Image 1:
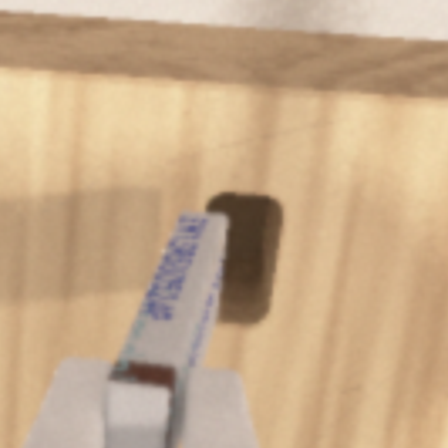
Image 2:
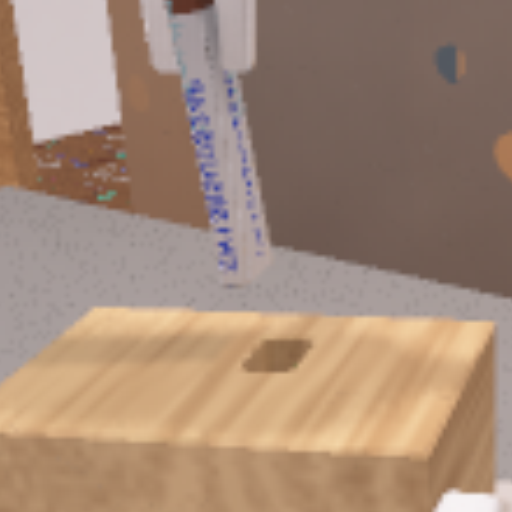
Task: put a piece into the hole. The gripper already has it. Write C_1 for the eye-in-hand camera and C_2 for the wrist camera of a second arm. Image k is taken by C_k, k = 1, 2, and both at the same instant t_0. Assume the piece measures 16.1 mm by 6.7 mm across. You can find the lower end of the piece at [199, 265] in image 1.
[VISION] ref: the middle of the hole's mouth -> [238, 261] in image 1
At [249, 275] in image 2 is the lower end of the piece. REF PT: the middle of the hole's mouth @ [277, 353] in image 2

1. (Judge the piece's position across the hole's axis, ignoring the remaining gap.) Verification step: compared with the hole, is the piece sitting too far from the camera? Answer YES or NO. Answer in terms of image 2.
YES
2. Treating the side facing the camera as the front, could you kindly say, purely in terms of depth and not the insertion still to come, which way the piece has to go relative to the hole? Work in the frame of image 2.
Toward the front
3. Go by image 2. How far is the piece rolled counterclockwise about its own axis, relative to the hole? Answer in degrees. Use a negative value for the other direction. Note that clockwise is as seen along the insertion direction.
1
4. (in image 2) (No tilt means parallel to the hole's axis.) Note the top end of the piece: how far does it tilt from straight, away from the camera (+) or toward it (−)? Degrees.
2°
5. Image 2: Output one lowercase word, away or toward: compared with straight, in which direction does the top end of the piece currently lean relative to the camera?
away
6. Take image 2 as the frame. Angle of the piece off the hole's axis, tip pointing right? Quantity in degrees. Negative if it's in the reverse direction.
6
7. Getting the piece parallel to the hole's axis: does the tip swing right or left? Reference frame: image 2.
left
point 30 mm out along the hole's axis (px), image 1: [242, 337]
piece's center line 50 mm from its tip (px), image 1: [146, 413]
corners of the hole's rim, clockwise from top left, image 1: [207, 191], [286, 198], [267, 328], [192, 321]
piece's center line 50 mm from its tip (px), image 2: [200, 29]
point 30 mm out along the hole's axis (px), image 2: [266, 214]
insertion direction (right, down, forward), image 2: [0.04, 0.87, 0.49]
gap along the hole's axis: 15.7 mm
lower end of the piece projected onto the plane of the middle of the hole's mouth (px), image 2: [255, 345]
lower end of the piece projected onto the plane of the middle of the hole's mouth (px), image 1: [199, 229]
